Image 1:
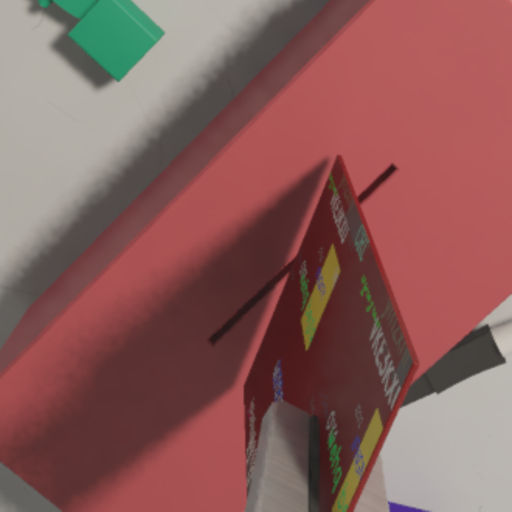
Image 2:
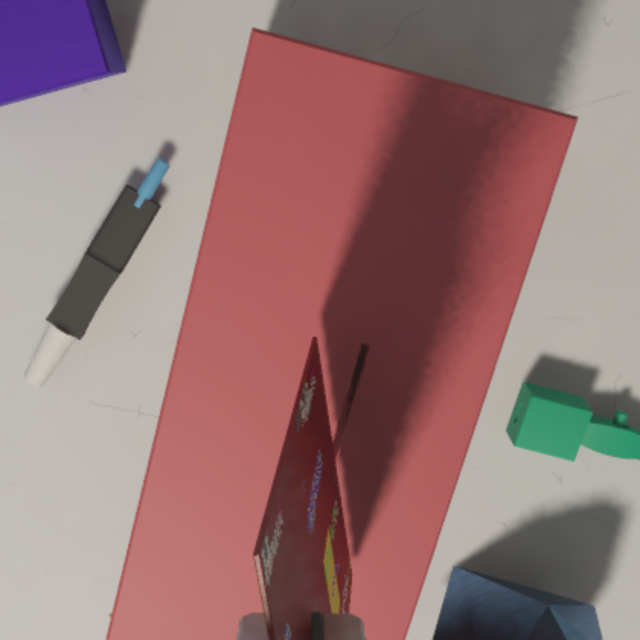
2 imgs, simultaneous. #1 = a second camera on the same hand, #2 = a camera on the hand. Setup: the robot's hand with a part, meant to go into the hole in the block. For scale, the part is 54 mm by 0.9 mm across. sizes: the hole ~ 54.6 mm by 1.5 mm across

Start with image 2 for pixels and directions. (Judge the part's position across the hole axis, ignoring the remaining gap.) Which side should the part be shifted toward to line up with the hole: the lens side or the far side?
the far side

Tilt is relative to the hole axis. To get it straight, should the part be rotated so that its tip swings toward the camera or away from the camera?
Away from the camera

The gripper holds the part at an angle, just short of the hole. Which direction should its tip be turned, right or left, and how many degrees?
Left, 5.2 degrees

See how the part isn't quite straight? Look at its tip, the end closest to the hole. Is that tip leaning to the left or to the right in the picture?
Right

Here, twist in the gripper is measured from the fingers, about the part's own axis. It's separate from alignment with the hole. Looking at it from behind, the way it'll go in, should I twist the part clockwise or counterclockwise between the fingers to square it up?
clockwise

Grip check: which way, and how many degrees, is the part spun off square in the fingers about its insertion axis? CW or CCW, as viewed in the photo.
CCW 8.9°

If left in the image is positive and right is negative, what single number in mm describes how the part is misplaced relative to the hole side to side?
-0.7 mm

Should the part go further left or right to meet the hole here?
left

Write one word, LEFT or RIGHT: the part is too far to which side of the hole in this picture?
RIGHT

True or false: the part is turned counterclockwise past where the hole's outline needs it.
True
